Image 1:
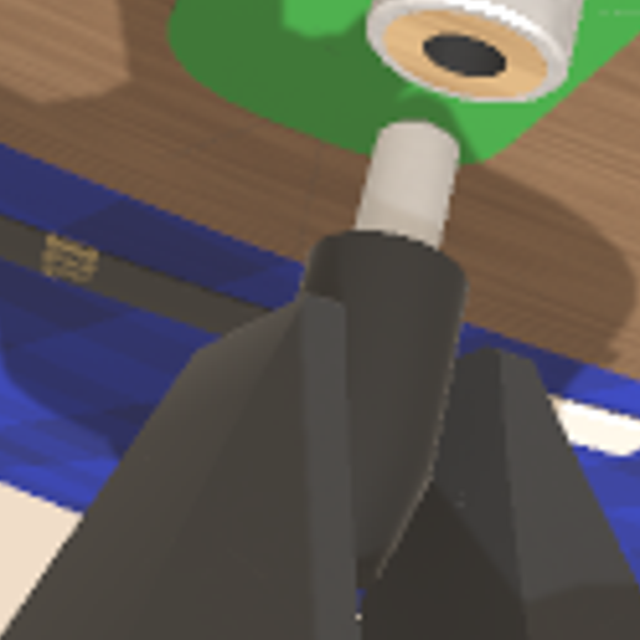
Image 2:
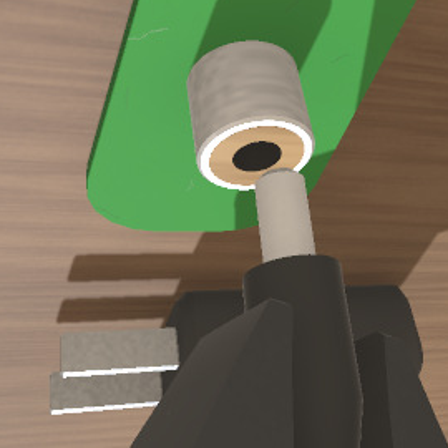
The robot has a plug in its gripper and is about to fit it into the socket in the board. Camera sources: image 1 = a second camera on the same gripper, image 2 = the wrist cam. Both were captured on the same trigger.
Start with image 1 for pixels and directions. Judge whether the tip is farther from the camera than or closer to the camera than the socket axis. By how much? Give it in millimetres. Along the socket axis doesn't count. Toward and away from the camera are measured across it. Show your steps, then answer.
Image 1: tip at [420, 136], socket at [464, 55]
Image 2: tip at [278, 175], socket at [257, 156]
Let g be the gap along the axis, d the offset away from image 1's camera, and s the offset to the right in image 1
s ≈ -1.4 mm
In image 1 it looks 6.1 mm out along the axis: 0.88 g + 0.47 d = 6.1
In image 2 it looks 2.5 mm out along the axis: 0.81 g - 0.58 d - 0.09 s = 2.5
Solving: g = 5.2 mm, d = 3.2 mm
Final answer: Farther, 3.2 mm

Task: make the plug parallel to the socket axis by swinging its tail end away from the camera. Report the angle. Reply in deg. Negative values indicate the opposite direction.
10

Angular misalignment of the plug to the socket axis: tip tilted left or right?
Left
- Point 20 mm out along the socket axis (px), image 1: [391, 331]
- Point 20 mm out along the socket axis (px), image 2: [287, 316]
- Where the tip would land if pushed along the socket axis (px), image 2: [270, 138]
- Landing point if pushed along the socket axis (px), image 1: [438, 71]

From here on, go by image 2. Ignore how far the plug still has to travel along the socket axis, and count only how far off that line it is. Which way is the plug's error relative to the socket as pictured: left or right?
Right

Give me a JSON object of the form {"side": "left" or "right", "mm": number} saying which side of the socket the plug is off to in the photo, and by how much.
{"side": "right", "mm": 1.9}

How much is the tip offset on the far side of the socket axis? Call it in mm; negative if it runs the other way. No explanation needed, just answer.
-2.9

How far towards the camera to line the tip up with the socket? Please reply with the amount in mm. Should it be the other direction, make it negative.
-2.9
